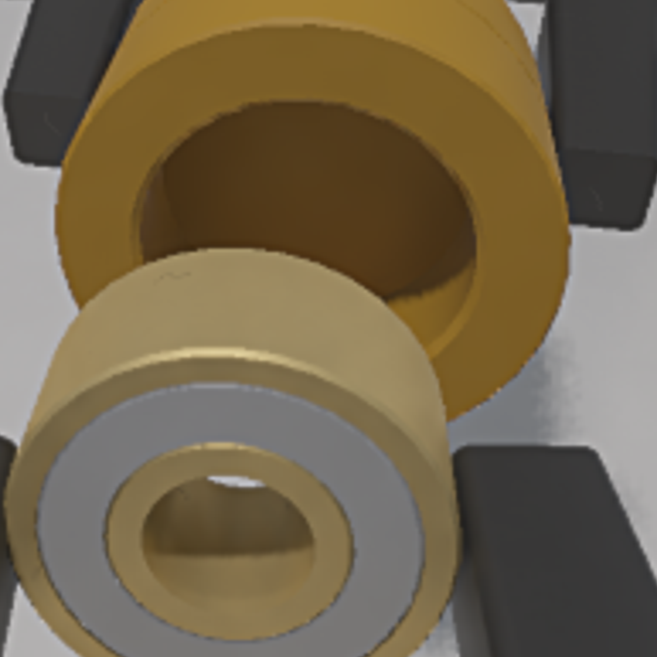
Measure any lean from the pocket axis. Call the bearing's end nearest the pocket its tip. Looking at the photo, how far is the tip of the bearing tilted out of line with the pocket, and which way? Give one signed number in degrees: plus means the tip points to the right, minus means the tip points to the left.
-2.3°
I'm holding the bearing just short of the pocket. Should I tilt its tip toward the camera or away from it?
Toward the camera.
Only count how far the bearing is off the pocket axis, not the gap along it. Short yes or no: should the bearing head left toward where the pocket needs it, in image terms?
No
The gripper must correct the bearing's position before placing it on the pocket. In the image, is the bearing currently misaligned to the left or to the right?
To the left
